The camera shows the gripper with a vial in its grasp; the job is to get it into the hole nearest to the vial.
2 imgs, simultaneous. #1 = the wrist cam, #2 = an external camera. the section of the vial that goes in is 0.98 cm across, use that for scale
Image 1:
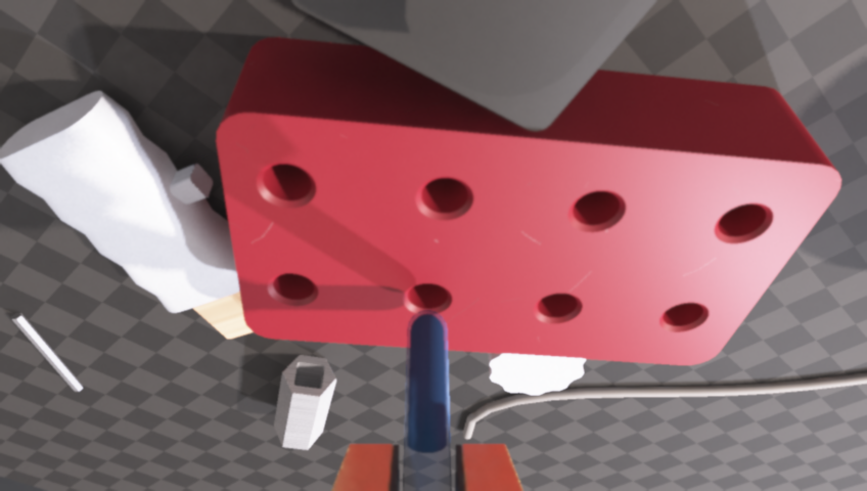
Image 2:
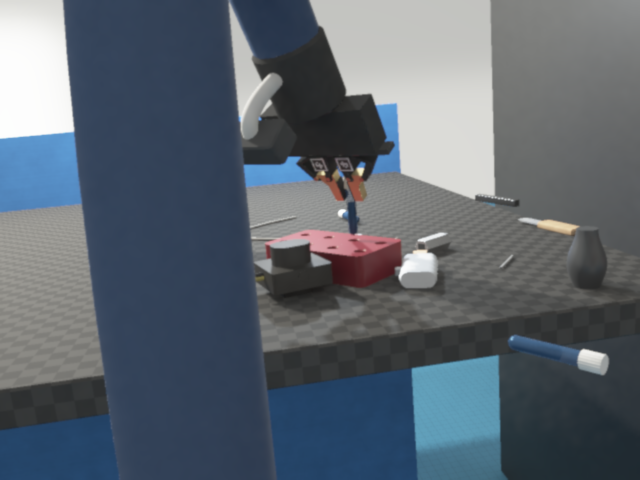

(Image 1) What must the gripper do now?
It's lined up and straight, so guide it straight in.
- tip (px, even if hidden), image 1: (427, 314)
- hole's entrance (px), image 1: (427, 299)
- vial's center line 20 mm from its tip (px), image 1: (427, 383)
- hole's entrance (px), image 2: (354, 240)
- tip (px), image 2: (353, 235)
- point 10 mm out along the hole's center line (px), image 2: (353, 230)
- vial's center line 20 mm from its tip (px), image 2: (352, 216)
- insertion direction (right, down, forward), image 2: [0.08, 0.97, 0.21]
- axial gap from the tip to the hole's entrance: 5.1 mm
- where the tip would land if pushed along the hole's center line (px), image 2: (354, 240)
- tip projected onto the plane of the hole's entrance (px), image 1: (427, 299)
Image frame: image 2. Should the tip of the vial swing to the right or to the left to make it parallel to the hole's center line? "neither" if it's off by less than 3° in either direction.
neither
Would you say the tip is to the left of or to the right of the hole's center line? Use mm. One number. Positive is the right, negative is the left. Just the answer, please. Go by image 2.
0.0
